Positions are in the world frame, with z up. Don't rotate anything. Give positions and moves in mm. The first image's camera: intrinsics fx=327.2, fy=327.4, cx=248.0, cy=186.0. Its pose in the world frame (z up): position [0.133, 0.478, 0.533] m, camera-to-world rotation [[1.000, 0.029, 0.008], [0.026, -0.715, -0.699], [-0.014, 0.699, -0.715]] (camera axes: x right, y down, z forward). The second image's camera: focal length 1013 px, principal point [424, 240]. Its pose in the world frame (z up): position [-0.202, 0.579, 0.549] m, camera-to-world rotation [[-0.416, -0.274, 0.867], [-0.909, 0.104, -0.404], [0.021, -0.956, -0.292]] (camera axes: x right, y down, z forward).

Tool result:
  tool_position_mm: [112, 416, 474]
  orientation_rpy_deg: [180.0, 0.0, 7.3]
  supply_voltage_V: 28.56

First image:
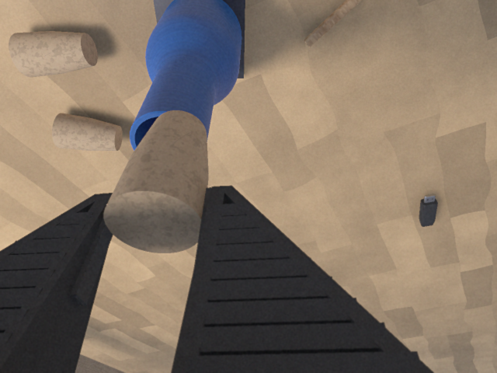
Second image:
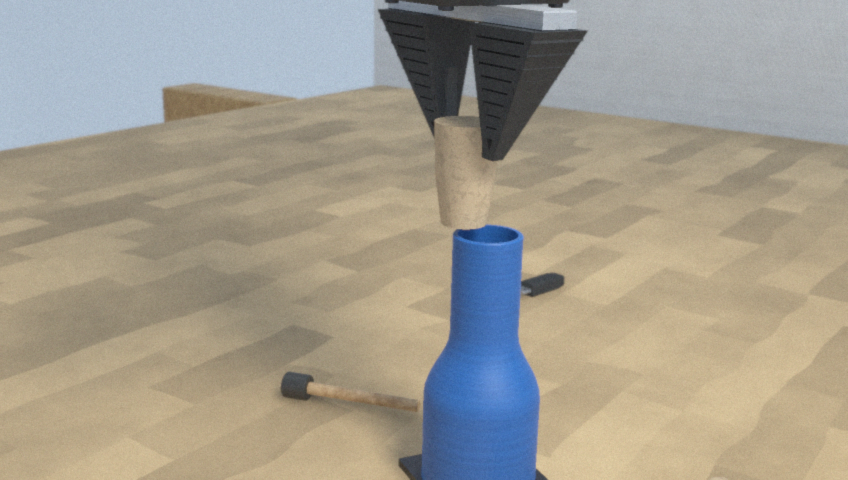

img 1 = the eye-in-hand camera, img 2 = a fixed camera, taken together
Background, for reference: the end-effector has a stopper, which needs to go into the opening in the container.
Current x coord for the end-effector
112
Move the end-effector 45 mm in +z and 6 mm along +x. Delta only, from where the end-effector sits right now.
[6, 0, 45]
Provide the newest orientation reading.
[180.0, 0.0, 7.3]
